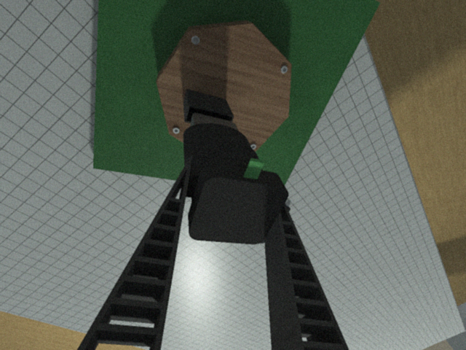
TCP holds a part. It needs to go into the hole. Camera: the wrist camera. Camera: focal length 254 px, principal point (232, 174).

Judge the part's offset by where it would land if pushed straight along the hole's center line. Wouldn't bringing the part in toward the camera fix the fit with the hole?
Yes

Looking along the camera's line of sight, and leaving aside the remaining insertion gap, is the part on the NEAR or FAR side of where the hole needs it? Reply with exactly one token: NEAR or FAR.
FAR

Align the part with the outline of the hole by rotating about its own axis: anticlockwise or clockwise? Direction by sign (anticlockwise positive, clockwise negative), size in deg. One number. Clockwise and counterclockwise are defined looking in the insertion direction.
0

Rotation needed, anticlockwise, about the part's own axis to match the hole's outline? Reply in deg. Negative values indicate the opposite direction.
0

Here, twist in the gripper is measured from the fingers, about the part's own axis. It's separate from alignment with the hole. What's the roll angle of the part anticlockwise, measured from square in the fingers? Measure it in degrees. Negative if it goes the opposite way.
1

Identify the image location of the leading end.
(212, 122)

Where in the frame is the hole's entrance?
(209, 118)

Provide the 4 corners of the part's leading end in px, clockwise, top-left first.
(195, 112), (231, 121), (227, 131), (192, 124)

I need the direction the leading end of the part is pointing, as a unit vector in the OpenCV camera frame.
[-0.18, -0.57, 0.80]

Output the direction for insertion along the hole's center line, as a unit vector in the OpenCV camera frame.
[-0.18, -0.57, 0.80]

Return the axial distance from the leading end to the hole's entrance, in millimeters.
3.8

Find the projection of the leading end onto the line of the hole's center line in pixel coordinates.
(210, 120)

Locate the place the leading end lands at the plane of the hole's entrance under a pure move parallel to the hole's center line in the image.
(211, 120)
